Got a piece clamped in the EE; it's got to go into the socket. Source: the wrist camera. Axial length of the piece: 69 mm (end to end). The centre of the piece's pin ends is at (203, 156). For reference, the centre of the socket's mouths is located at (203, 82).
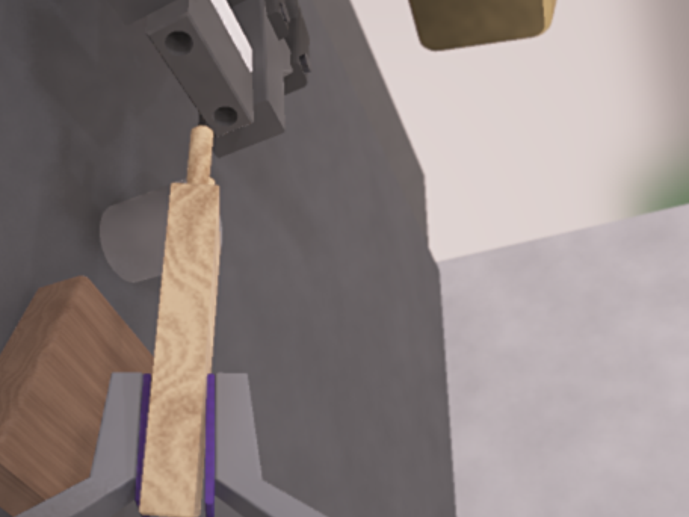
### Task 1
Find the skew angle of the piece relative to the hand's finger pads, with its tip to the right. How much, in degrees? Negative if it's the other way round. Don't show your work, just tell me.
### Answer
3.8
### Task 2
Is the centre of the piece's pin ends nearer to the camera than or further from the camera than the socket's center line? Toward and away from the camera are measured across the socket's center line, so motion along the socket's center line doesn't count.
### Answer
further
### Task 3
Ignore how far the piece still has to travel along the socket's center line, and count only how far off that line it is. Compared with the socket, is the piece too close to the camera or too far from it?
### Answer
Too far
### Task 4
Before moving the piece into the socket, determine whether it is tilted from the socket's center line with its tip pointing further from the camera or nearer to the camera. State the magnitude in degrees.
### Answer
nearer, 14.9°
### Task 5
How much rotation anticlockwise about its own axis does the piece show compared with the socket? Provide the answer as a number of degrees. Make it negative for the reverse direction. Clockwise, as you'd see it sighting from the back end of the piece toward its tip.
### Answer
-27.1
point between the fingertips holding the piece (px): (180, 385)
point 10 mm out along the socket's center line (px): (202, 120)
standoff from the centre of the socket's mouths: 6 mm
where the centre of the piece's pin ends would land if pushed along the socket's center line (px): (204, 135)
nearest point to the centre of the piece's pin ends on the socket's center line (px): (202, 104)
